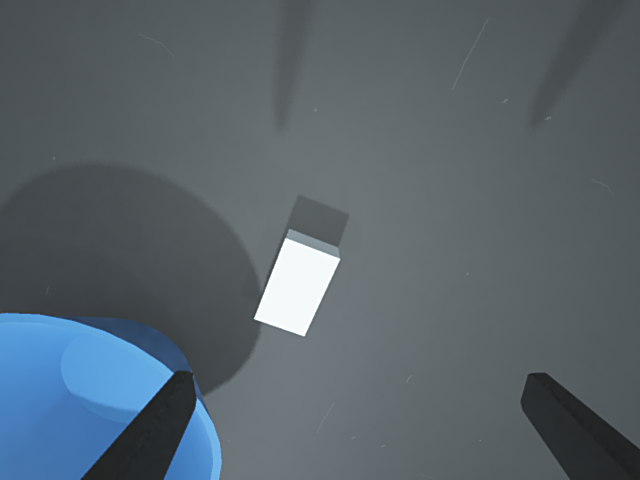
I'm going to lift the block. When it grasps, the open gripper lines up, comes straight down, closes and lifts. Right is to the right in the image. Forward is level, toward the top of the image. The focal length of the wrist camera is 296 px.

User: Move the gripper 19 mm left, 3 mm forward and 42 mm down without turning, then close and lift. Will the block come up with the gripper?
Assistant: No

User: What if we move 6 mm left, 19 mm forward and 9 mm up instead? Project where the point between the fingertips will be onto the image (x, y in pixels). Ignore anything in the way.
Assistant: (339, 351)

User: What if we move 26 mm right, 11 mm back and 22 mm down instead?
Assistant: (422, 363)
